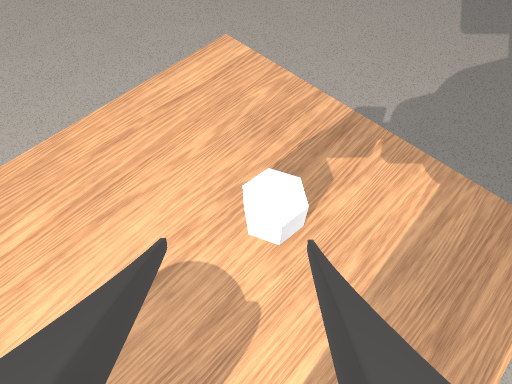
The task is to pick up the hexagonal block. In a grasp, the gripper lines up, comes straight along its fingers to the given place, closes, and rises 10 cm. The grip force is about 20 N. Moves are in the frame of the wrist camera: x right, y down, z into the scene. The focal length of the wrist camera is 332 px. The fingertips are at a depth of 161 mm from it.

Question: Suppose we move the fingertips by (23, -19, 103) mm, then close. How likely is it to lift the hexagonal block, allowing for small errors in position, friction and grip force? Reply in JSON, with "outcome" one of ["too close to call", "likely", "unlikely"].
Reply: {"outcome": "likely"}

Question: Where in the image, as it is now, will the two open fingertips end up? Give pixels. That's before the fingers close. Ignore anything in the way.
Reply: (229, 198) and (315, 199)
